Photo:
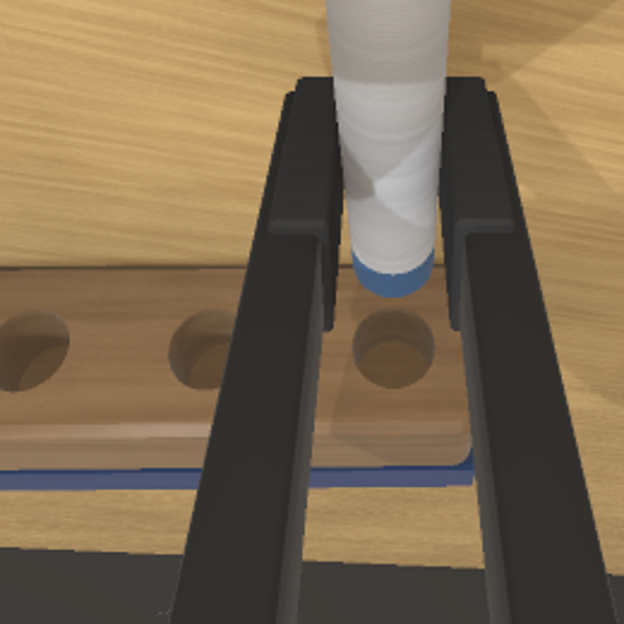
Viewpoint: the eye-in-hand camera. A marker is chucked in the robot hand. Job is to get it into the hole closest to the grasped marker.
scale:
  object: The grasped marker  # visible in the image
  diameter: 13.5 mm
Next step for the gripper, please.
It's lined up and straight, so guide it straight in.
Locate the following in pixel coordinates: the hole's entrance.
[393, 346]
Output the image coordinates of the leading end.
[393, 262]
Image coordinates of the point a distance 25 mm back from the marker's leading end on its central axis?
[391, 183]
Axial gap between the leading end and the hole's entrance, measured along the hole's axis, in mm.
42 mm
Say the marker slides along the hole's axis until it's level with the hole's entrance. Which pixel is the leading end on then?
[393, 352]
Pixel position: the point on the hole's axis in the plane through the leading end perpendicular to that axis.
[393, 255]
